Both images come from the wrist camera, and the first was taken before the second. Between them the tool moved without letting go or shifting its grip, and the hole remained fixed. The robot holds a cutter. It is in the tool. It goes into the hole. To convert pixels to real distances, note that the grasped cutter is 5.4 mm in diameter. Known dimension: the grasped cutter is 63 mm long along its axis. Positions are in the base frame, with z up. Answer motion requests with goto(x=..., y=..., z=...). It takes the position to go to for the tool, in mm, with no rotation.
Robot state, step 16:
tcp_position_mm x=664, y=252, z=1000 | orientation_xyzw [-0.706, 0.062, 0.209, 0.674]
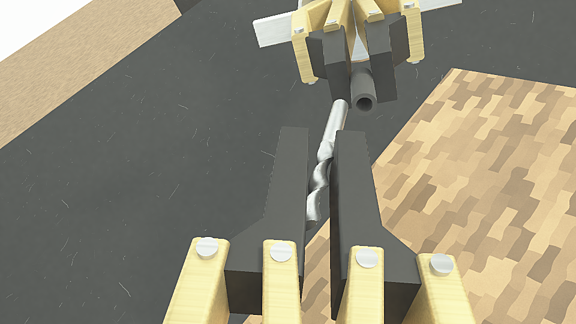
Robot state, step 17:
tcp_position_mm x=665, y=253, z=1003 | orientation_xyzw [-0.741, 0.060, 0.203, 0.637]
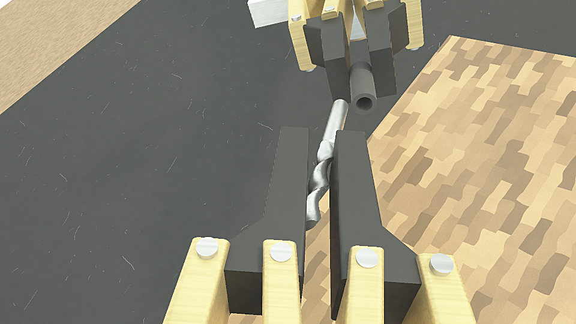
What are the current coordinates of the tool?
x=665, y=253, z=1003
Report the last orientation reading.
[-0.741, 0.060, 0.203, 0.637]
